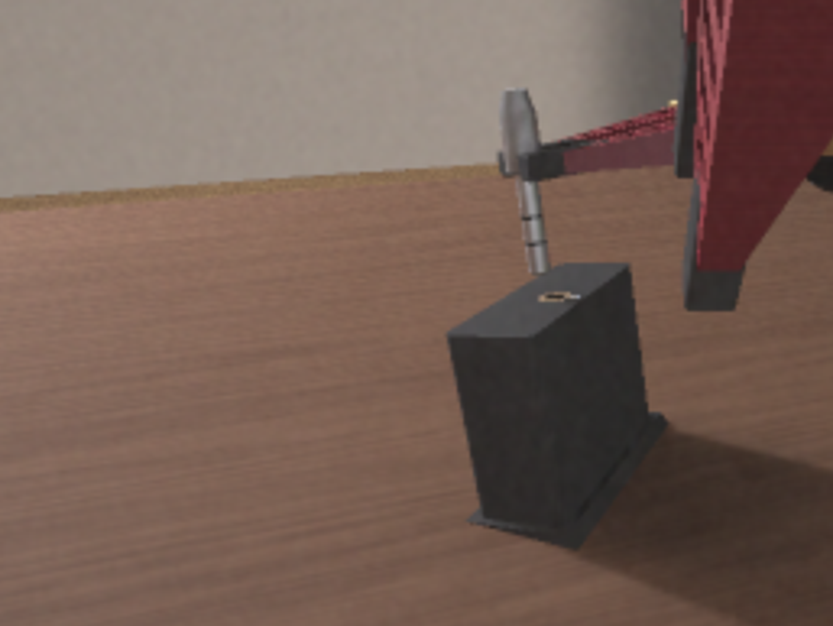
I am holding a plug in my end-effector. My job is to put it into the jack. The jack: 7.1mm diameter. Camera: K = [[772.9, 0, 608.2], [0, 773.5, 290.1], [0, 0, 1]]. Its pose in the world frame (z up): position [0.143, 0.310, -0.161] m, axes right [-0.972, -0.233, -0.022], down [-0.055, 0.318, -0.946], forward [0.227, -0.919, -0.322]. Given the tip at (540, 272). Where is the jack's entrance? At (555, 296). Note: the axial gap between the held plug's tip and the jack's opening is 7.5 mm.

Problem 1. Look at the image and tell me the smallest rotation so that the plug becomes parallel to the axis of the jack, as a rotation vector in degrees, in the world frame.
[2, 1, 0]
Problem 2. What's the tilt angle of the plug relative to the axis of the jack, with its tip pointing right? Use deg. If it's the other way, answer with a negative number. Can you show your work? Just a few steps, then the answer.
Tip at (540, 272)
50 mm back along its center line: (514, 95)
If it were straight, that would be at (512, 95)
The difference has a component of 2.1 px right
At about 3.73 px/mm, that's 2.1 / 3.73 = 0.6 mm
Its tail end leans asin(0.6 / 50) = 1° that way, so its tip points left
Answer: -1
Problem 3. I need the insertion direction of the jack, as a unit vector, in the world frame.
[-0.11, 0.02, -0.99]
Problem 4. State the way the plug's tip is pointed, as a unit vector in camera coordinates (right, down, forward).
[0.11, 0.94, 0.31]
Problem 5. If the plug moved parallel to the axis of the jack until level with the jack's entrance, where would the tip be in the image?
(544, 297)
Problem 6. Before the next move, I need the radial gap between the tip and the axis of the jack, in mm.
3.2 mm
